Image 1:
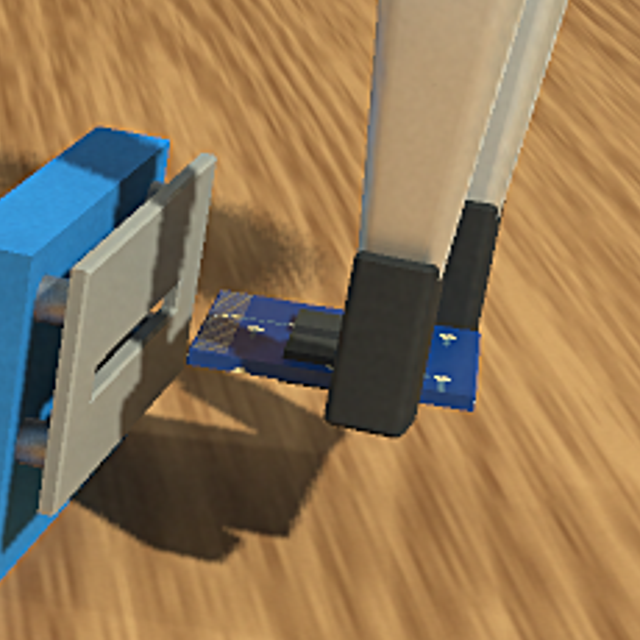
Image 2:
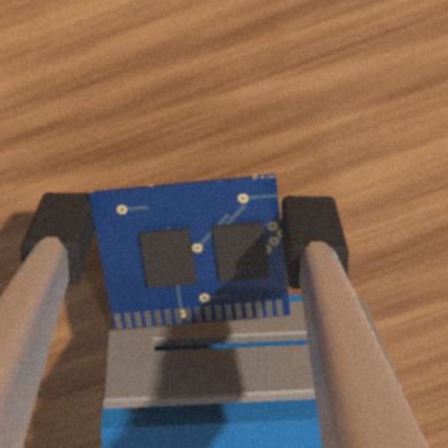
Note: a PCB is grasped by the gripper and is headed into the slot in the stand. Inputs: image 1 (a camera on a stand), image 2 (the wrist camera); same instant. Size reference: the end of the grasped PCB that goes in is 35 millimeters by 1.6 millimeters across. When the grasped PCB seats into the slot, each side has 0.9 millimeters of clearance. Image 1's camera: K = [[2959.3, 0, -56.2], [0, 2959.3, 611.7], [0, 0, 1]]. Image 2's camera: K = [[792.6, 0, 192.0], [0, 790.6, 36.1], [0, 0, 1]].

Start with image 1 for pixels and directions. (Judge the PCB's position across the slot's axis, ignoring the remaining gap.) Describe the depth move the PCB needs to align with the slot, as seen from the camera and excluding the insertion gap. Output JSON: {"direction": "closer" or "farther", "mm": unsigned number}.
{"direction": "closer", "mm": 8.3}

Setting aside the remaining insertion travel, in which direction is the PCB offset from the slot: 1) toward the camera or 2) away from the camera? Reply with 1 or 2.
2

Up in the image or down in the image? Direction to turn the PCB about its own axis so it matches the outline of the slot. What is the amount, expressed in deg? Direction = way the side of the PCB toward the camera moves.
down, 5°

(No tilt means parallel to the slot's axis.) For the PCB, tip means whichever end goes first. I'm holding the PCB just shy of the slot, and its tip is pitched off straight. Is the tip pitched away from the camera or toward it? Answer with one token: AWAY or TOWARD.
TOWARD

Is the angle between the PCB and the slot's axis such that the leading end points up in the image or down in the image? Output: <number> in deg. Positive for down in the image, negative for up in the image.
+3

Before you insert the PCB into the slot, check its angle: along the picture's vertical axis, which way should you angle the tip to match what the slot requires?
Up
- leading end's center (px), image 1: (203, 325)
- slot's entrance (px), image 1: (139, 337)
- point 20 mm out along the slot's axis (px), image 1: (315, 374)
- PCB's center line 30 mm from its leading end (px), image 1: (469, 368)
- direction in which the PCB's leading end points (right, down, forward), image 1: [-0.97, -0.18, 0.14]
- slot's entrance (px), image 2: (245, 340)
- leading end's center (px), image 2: (202, 320)
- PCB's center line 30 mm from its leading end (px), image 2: (182, 188)
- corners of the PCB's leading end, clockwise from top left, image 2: (115, 325), (290, 310), (290, 316), (114, 330)
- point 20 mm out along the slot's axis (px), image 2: (247, 254)
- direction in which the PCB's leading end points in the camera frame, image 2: [0.13, 0.94, 0.32]
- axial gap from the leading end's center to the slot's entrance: 5.2 mm
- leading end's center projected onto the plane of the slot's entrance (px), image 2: (202, 342)
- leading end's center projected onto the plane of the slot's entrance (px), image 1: (159, 315)

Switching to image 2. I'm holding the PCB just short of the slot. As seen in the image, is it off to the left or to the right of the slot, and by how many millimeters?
To the left, 8.7 mm

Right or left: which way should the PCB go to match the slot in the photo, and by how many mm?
Right, 8.7 mm
